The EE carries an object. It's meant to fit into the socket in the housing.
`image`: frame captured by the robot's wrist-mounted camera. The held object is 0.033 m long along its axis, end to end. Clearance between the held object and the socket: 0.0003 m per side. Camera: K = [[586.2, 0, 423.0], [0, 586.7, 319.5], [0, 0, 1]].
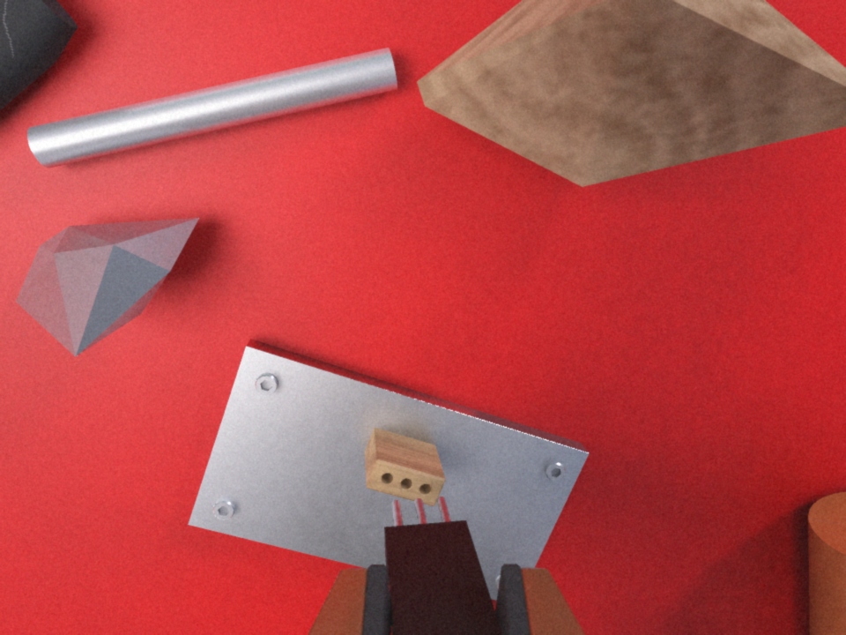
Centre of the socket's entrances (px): [406, 484]
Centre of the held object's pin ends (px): [418, 502]
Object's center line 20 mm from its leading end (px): [437, 595]
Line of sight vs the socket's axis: 31.2°
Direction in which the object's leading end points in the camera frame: [-0.12, -0.27, 0.95]
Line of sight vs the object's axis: 33.7°
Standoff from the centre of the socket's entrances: 0.96 cm
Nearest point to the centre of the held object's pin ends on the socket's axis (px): [412, 517]
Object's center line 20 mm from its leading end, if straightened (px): [436, 593]
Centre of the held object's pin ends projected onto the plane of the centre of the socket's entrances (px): [412, 470]
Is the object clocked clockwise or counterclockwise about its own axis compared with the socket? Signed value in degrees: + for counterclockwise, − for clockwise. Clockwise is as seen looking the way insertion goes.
21.7
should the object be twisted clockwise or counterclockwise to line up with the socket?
clockwise
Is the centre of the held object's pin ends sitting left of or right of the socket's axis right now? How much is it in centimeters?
Right, 0.14 cm
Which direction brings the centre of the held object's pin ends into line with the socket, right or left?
Left
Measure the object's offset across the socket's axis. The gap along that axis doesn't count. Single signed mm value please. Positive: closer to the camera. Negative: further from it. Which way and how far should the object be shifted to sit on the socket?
-2.4
